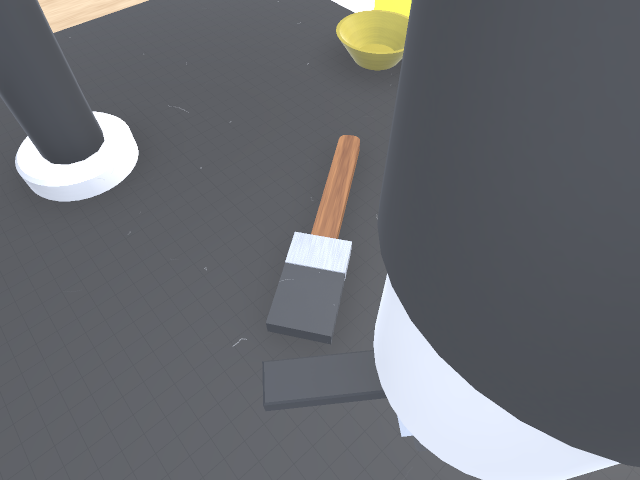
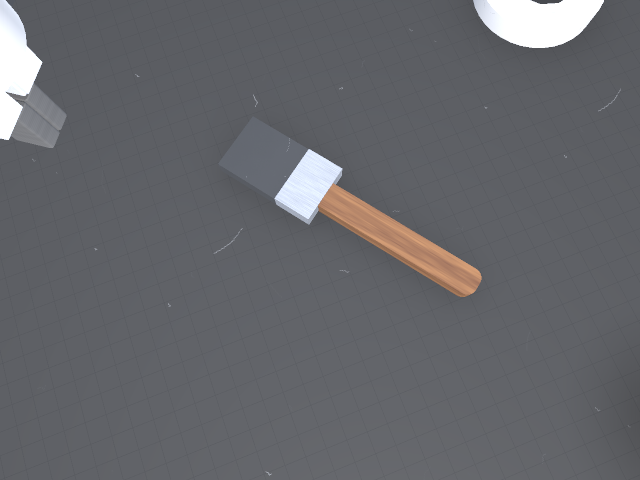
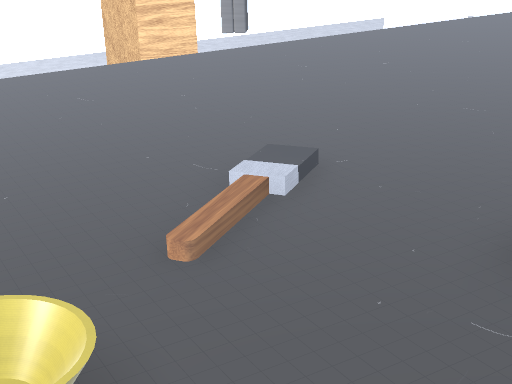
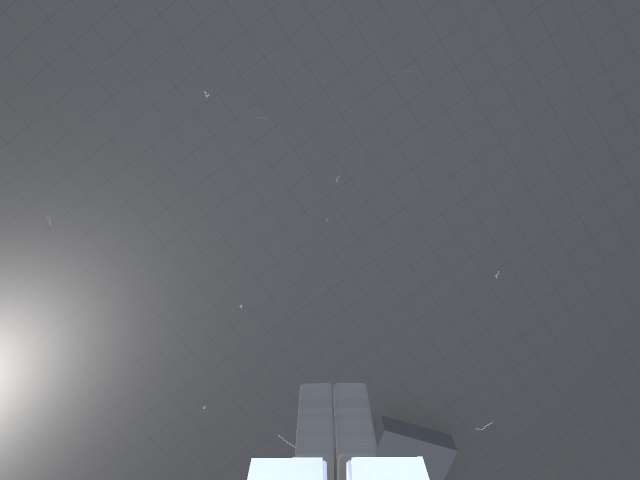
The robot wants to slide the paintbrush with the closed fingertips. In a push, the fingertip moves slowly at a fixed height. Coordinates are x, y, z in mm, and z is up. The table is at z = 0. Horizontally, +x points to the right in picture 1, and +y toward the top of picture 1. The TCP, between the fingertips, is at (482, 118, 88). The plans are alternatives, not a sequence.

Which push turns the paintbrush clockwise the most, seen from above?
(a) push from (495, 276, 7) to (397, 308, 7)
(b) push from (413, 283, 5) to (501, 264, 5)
(b)
